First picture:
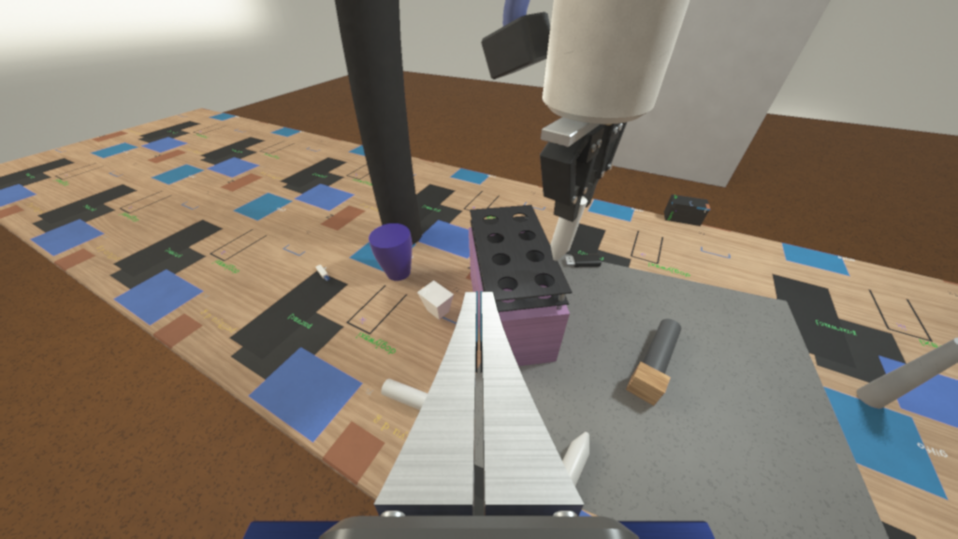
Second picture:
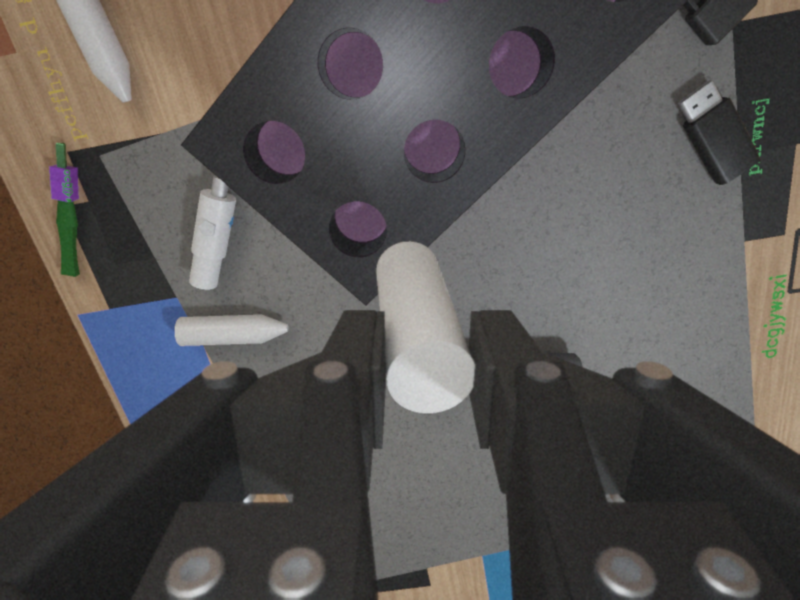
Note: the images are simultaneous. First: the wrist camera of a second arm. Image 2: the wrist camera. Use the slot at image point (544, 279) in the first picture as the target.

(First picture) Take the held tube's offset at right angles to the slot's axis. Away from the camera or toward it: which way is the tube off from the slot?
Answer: away
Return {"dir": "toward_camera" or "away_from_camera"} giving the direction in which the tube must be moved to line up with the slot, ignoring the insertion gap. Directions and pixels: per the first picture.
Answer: {"dir": "toward_camera"}
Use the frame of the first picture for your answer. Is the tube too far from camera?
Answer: Yes
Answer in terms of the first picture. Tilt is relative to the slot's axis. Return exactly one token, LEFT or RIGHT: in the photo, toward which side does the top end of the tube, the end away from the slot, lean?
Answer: RIGHT
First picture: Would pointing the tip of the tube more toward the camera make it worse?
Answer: Yes
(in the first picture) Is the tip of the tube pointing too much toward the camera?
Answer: Yes
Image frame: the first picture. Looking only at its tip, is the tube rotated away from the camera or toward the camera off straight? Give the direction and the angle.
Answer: Toward the camera, 3°
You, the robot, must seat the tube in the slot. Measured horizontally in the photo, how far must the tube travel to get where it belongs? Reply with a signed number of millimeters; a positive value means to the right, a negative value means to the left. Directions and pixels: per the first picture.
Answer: -6.0 mm
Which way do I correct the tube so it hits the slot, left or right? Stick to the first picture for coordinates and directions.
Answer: left
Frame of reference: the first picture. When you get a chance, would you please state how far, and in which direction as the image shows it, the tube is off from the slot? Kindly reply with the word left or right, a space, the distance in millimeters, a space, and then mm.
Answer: right 6.0 mm
